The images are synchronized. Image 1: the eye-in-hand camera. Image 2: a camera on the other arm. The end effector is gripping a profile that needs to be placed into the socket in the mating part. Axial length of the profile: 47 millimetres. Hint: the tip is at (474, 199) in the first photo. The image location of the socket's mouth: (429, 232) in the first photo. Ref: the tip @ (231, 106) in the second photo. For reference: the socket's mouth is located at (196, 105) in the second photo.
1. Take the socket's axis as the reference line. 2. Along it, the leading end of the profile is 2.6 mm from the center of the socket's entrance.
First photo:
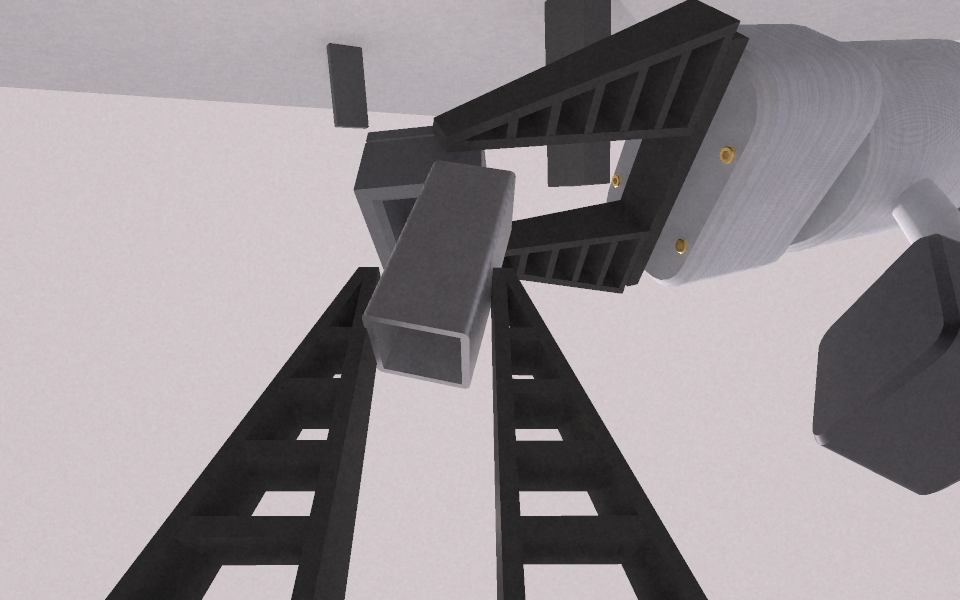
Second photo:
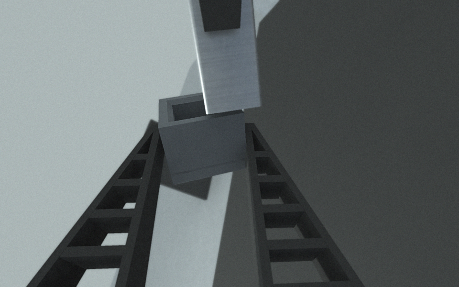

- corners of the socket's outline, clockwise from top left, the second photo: (171, 101), (216, 94), (226, 109), (173, 119)

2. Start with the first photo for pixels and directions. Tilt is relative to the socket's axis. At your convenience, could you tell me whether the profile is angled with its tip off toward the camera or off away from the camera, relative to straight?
Toward

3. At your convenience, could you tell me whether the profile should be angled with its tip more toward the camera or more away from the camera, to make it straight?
Away

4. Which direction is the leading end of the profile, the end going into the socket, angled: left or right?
right

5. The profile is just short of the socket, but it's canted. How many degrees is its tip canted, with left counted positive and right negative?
-13°

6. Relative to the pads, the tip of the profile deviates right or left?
right

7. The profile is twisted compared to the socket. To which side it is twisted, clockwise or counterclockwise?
Clockwise

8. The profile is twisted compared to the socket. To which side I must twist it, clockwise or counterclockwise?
Counterclockwise
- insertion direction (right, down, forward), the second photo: [0.08, 0.85, 0.52]
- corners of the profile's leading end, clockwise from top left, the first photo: (432, 159), (516, 171), (510, 234), (437, 222)
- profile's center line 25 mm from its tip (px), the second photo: (222, 35)
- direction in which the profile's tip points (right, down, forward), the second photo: [0.13, 0.94, 0.32]
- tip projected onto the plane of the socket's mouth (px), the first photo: (474, 192)
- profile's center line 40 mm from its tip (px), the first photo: (429, 325)
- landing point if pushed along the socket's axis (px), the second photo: (232, 112)
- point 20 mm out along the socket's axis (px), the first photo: (424, 287)

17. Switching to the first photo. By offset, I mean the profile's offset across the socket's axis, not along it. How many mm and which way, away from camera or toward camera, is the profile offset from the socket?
14.5 mm toward the camera.

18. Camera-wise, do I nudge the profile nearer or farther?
farther
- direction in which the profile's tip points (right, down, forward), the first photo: [0.22, -0.77, 0.61]

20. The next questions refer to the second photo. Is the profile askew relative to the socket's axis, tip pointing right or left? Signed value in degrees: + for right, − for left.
2

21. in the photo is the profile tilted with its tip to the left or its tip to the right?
right
